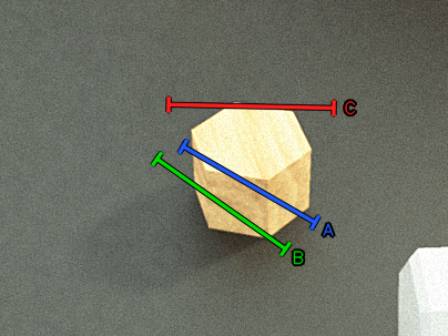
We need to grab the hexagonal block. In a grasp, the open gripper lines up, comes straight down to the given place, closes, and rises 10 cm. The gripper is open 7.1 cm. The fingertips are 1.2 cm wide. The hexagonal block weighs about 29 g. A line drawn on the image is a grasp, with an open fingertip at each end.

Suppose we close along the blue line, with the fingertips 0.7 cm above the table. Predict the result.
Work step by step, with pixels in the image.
Open fingertips: [183, 146] and [315, 222]
Way in: clear.
The fingers overlap it by 2.4 cm from their tips.
Width at the pads: 4.2 cm
Once gripped, the pads press on it head-on.
Weight: about 29 g
Center of mass: [250, 169], 0.0 cm horizontally from the middle of where it's gripped
The pads can hold that.
Answer: It's held firmly, and lifts cleanly.
